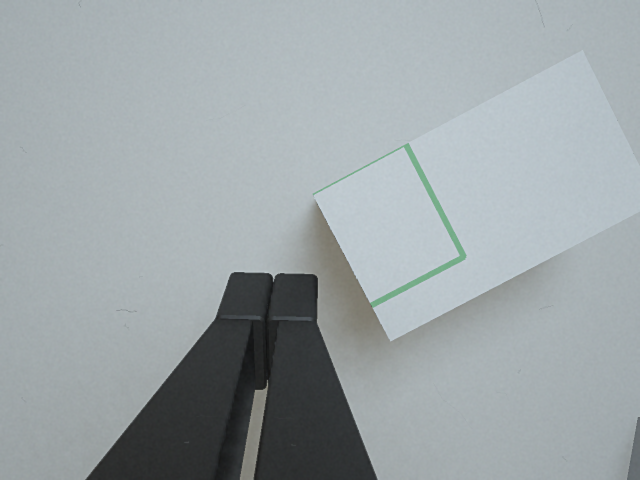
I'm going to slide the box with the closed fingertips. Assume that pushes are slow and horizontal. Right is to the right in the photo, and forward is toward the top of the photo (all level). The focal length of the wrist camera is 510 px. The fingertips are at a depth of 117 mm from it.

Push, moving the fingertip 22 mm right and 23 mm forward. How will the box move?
It slides, and turns clockwise by about 15° (seen from above).

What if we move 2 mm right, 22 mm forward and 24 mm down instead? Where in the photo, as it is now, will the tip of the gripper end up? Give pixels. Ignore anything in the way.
[287, 211]
